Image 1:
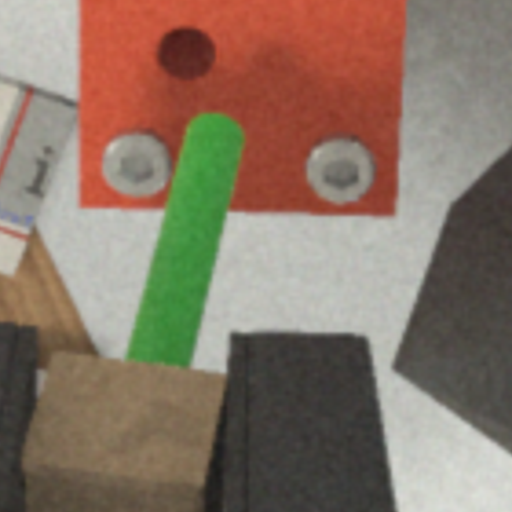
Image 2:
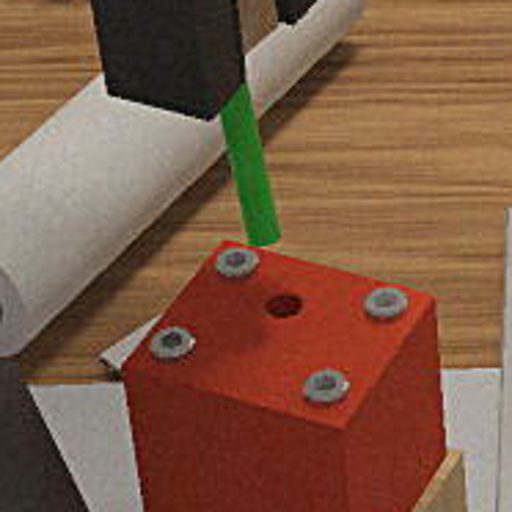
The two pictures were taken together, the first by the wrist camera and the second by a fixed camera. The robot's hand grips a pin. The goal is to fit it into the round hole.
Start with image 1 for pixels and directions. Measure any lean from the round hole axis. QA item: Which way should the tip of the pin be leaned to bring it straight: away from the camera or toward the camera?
The tip should be leaned 12° away from the camera.
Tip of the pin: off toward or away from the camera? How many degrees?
Toward, 12°
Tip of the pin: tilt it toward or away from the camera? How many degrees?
Away, 12°
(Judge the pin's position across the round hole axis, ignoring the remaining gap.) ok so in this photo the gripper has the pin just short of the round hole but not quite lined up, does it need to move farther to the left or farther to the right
farther to the left
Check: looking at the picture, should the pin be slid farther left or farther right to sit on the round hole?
Farther left
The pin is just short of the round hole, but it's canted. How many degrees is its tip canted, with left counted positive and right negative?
-8°
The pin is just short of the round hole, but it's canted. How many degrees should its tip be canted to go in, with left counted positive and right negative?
+8°
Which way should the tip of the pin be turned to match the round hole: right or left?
Left
